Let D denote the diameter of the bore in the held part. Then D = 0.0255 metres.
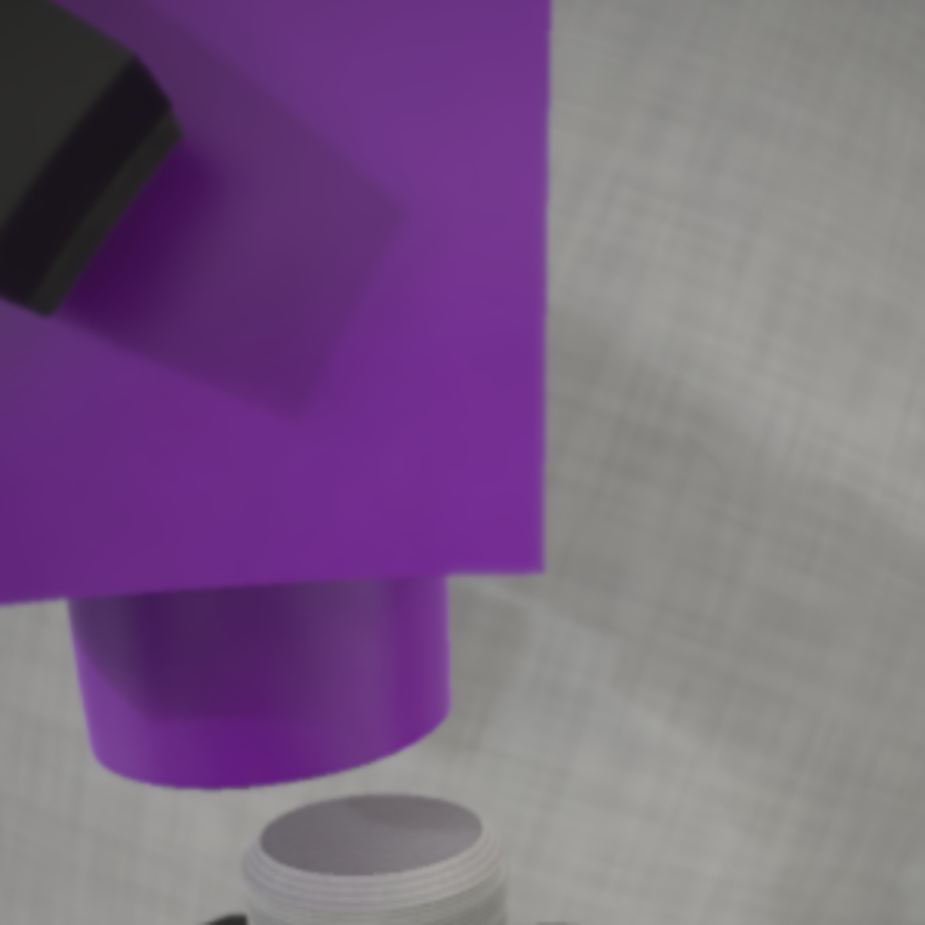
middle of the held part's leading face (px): [269, 714]
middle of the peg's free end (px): [370, 829]
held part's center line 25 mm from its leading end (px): [248, 409]
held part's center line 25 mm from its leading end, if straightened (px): [261, 412]
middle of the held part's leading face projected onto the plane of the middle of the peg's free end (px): [280, 831]

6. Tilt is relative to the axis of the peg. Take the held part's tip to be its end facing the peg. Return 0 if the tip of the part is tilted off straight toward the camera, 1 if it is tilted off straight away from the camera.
1

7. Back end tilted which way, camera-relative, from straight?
Toward the camera.

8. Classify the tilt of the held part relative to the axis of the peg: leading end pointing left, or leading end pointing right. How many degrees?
2° right

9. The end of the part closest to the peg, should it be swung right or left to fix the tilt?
It should be swung left.
